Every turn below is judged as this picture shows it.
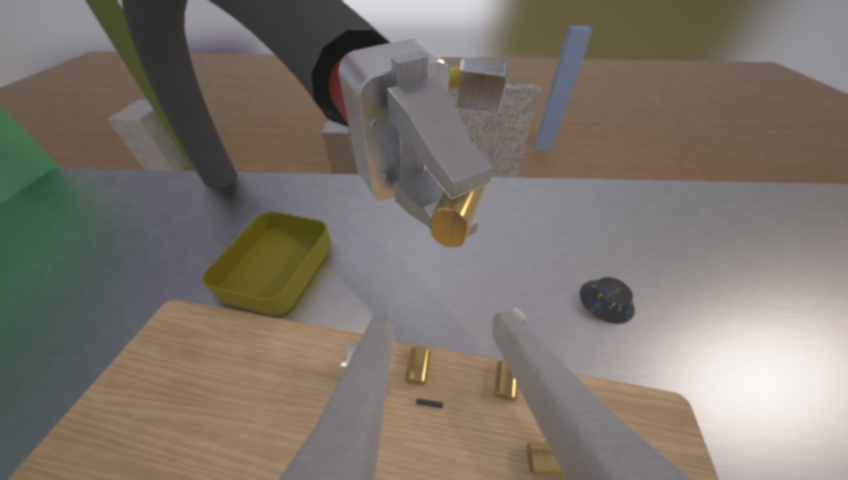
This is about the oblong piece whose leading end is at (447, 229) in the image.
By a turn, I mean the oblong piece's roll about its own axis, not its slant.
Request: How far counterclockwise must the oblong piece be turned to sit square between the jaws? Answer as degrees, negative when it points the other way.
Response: +1
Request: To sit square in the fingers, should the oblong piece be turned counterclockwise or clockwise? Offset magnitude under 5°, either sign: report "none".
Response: none
